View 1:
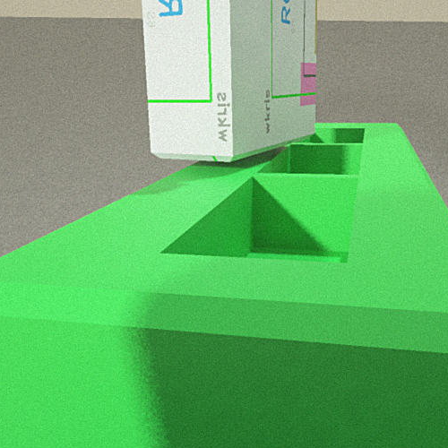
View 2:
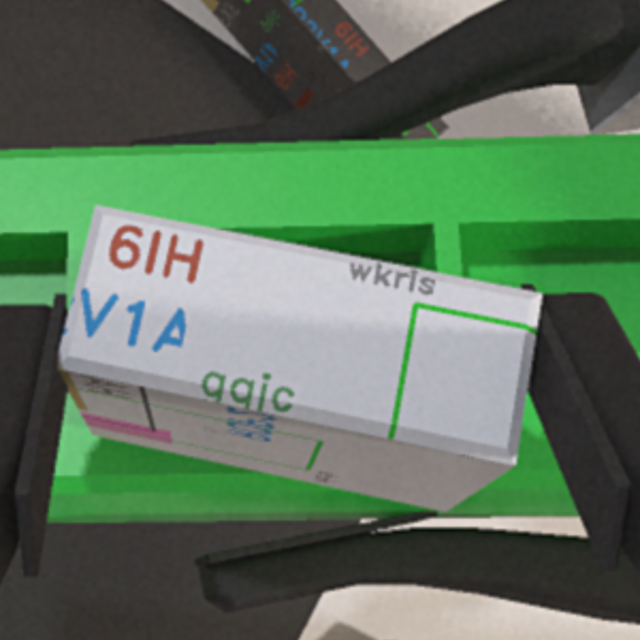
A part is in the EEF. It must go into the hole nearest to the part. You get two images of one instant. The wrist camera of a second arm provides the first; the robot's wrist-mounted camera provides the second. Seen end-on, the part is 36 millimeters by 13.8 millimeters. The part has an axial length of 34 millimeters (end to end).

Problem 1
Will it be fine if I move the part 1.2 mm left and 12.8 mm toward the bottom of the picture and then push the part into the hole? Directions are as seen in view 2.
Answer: No. That move goes the wrong way. Turn the part 13° counterclockwise, as seen from its tail end. Shift the part 1.2 mm left and 12.8 mm toward the top of the picture. Then push it straight in.

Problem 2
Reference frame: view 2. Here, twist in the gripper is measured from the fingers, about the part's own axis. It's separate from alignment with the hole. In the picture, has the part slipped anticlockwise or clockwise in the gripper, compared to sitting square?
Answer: clockwise

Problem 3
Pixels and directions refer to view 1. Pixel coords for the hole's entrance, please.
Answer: (318, 156)

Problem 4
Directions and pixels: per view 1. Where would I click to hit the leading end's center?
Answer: (243, 147)

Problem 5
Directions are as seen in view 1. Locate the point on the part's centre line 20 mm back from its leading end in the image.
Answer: (241, 24)

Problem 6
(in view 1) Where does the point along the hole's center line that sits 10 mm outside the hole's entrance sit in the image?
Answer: (319, 96)

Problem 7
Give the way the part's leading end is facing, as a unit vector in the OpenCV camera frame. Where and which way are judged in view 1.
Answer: [0.02, 0.96, 0.27]

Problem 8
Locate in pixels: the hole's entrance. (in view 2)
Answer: (263, 292)

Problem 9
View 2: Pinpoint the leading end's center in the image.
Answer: (279, 408)

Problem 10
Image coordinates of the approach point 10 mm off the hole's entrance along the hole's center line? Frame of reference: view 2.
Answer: (267, 265)

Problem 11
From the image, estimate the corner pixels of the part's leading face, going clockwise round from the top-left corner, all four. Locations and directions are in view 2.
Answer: (130, 319), (455, 386), (435, 501), (104, 429)

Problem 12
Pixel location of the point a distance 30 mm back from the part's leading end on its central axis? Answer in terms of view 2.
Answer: (295, 340)

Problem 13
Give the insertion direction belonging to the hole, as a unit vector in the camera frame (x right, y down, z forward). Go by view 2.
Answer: [0.05, 0.27, 0.96]

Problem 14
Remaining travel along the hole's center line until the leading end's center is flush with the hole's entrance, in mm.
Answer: 1.7 mm

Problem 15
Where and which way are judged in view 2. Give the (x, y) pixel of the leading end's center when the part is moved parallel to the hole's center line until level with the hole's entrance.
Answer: (278, 411)

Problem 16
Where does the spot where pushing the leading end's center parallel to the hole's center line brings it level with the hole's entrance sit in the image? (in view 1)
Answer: (243, 156)
